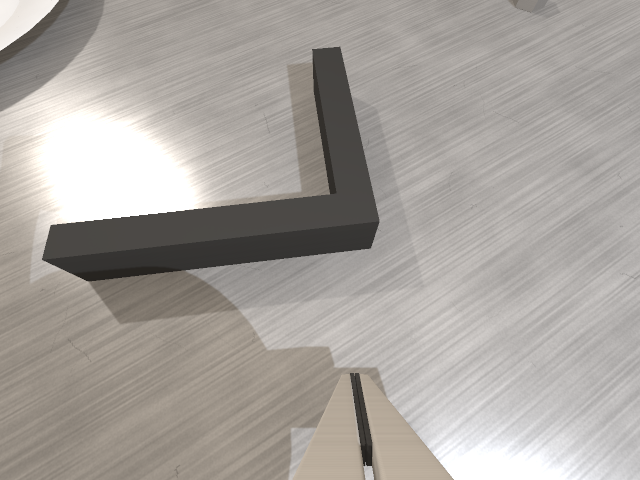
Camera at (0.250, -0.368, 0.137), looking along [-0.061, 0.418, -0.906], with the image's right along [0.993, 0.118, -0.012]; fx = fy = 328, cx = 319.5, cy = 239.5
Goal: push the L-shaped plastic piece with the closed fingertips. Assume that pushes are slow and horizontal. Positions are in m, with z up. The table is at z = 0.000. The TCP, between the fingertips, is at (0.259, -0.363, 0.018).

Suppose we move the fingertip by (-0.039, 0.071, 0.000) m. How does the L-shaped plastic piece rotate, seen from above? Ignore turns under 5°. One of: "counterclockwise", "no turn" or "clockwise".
no turn
